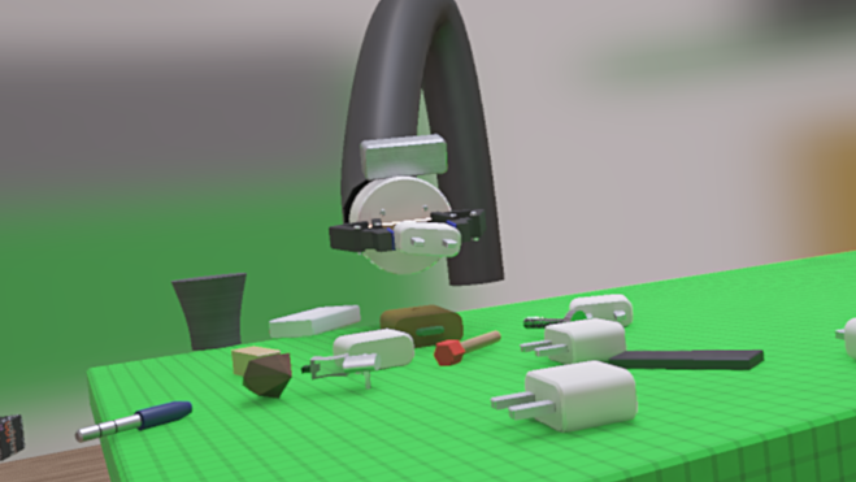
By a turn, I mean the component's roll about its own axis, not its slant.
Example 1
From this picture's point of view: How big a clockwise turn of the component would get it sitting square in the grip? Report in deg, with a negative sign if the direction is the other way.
-10

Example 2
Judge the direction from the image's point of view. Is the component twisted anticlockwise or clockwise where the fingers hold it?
clockwise

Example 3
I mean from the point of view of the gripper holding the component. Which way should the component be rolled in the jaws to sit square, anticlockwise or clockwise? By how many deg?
10° clockwise
